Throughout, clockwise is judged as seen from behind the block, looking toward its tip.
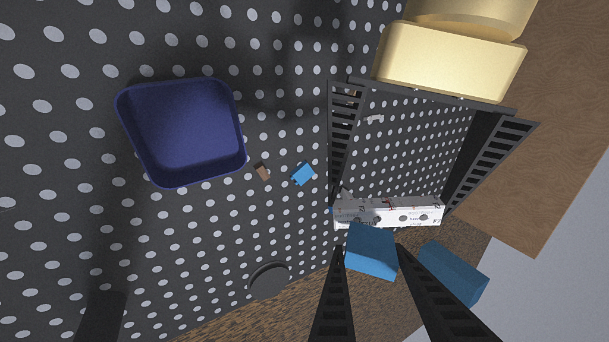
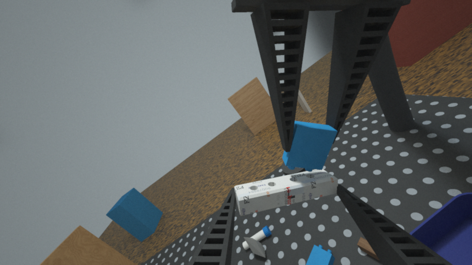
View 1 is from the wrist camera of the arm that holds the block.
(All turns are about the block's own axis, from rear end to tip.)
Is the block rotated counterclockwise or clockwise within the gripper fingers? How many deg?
13 degrees clockwise
